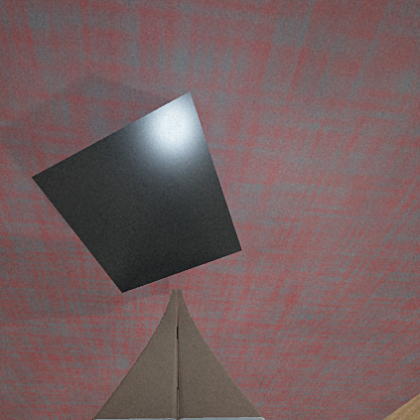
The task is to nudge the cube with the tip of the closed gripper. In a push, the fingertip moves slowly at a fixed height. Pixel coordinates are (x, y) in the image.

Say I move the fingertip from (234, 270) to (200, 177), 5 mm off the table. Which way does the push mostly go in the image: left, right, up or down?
up

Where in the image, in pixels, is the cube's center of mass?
(154, 194)

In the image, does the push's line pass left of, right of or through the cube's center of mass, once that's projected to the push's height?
Right of it

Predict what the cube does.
It slides, and turns counterclockwise by about 40° (seen from above).
